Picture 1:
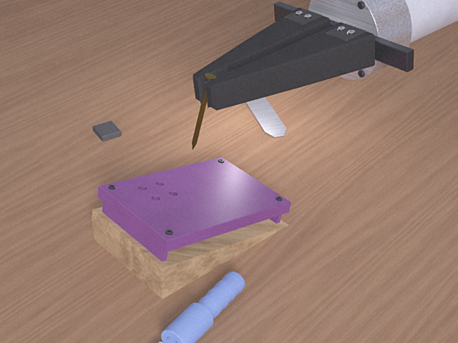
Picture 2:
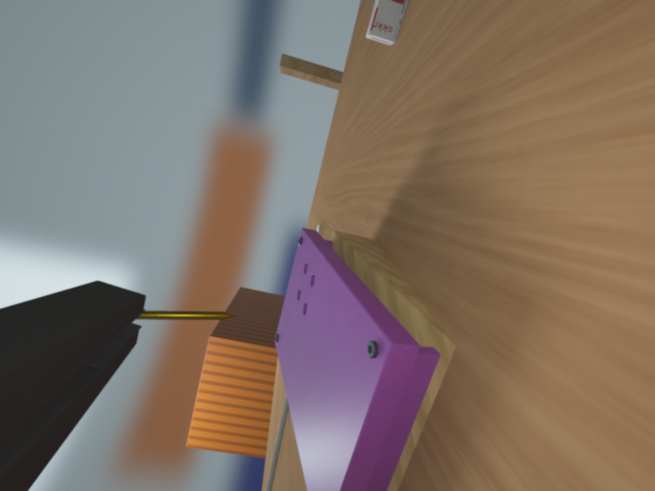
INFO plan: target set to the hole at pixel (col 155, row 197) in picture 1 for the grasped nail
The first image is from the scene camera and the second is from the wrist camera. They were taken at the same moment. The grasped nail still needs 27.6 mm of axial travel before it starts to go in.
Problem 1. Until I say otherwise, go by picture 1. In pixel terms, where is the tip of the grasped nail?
(192, 149)

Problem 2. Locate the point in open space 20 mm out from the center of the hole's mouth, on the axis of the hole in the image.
(160, 167)

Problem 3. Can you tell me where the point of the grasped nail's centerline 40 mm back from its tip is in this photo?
(207, 88)

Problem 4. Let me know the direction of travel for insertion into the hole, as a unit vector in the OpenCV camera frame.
[-0.17, 0.88, 0.44]

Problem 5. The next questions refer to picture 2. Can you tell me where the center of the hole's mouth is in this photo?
(298, 294)

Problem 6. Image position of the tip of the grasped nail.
(236, 315)

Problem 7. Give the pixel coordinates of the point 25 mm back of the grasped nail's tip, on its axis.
(159, 315)

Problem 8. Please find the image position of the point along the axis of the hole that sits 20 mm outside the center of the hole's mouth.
(254, 289)

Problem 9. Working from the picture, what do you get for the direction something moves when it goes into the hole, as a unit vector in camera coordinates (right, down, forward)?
[0.93, 0.16, 0.34]

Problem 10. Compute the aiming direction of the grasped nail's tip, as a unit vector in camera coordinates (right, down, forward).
[0.95, 0.08, 0.31]

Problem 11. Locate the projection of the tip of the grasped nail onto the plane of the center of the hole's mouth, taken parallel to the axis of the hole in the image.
(309, 321)

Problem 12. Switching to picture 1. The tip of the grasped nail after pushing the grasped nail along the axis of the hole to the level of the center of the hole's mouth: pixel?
(185, 190)

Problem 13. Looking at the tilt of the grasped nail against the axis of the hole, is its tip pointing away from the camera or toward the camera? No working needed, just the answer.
Away

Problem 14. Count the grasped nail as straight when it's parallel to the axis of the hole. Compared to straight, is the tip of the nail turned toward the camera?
No

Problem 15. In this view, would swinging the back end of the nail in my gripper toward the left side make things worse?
No

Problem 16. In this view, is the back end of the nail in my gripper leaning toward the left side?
No

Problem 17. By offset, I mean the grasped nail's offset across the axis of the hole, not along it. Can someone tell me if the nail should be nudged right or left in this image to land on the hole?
It should be nudged left.

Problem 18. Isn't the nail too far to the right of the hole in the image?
Yes

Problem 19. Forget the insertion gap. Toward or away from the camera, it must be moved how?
Toward the camera

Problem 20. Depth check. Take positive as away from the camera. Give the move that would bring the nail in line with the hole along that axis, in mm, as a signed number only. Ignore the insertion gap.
-14.2
